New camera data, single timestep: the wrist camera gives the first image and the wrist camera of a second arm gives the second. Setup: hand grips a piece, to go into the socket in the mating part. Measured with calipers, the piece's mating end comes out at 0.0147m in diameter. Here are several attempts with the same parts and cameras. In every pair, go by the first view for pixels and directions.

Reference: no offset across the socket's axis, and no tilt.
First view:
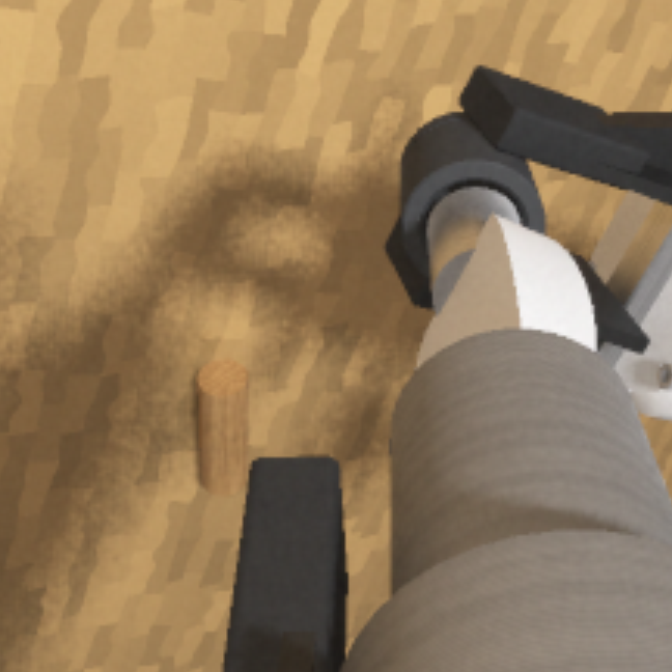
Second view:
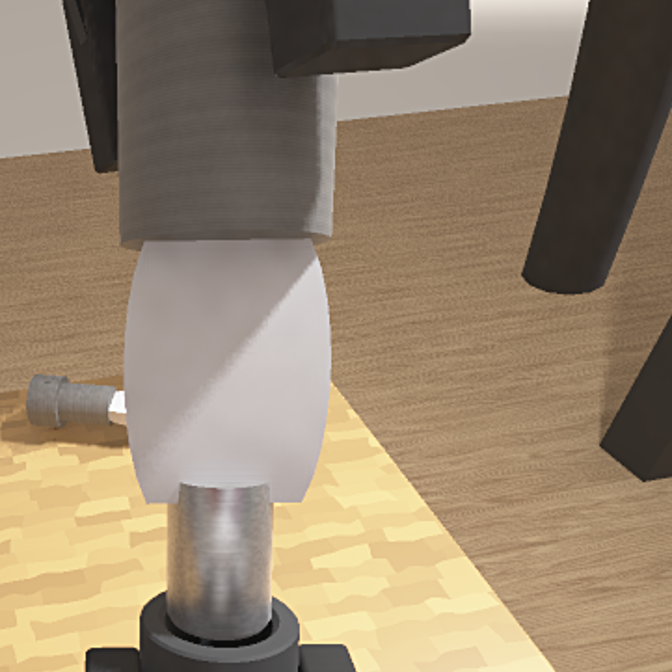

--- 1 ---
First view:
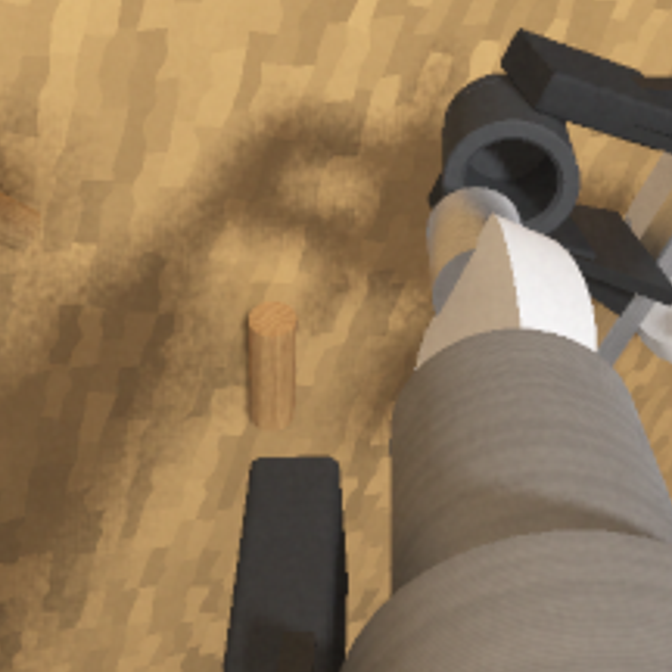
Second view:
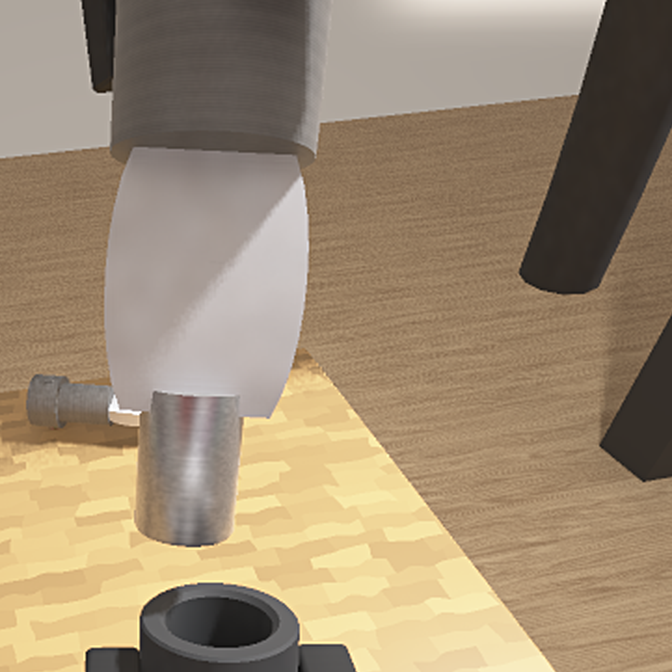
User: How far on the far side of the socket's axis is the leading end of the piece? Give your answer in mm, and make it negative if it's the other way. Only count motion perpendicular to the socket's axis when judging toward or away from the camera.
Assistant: 1.4
